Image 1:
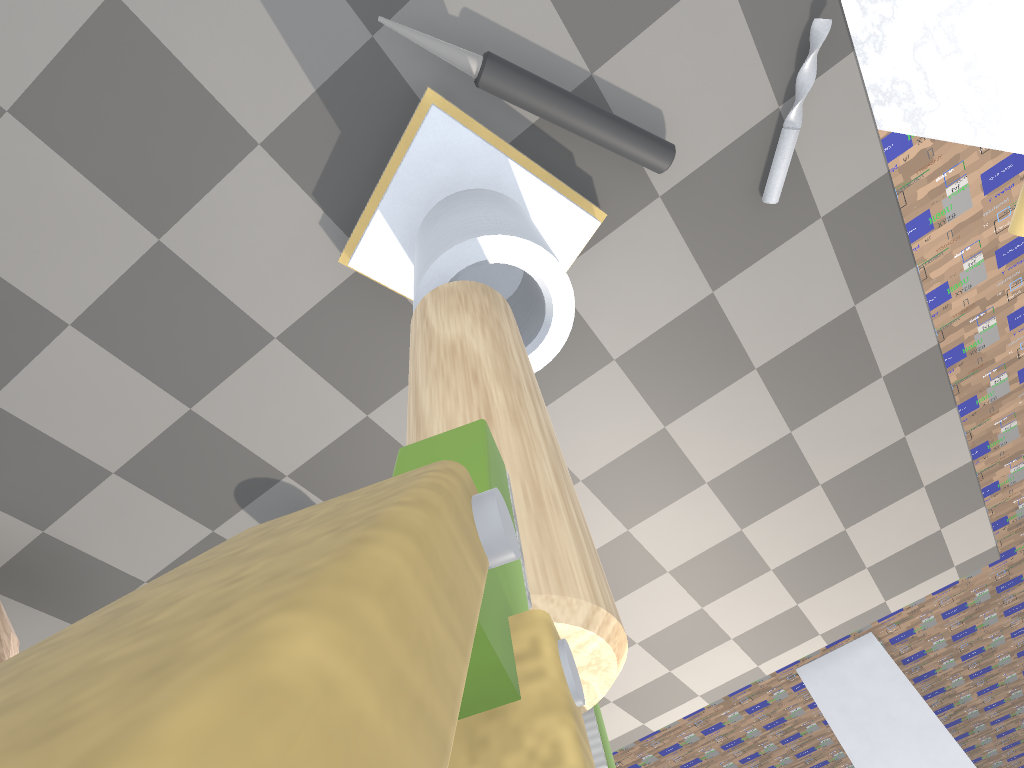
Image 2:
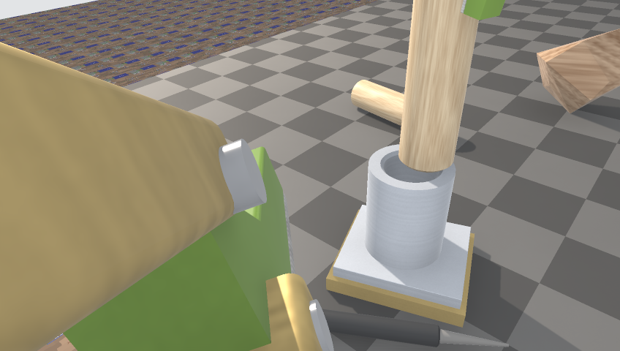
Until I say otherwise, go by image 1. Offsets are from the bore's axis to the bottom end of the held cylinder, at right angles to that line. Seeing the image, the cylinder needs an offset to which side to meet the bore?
The right
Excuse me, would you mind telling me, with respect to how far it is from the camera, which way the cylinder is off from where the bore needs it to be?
Too far from the camera
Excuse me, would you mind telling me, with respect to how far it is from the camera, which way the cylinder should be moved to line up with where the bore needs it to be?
Nearer the camera
